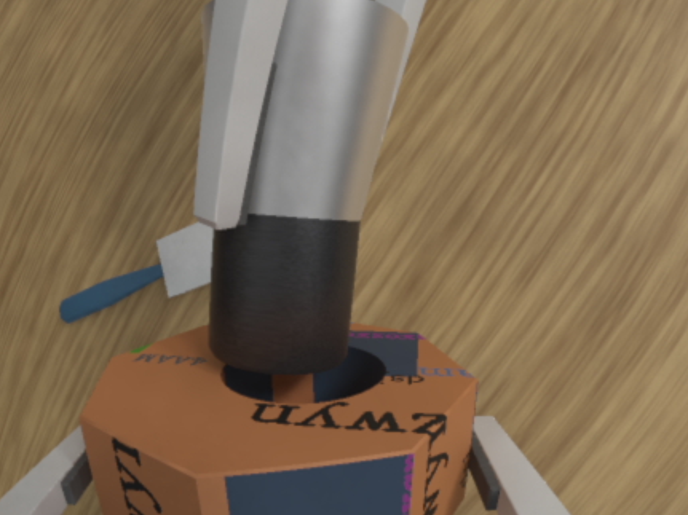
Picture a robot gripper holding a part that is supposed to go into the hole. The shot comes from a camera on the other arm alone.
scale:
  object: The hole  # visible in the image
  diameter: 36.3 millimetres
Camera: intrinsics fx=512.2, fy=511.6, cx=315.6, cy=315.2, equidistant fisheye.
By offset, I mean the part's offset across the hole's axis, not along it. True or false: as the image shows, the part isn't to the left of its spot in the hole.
False
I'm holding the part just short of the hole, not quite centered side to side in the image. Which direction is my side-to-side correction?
Rightward.
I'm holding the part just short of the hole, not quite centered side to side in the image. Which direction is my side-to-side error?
Leftward.
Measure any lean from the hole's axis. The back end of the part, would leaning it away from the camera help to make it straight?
No
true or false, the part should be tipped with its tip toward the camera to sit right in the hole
false
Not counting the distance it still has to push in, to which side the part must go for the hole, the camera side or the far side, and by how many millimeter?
To the camera side, 6.2 mm.
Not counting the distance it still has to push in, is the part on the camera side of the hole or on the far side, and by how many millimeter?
On the far side, 6.2 mm.
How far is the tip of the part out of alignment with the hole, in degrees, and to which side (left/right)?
6 degrees, left
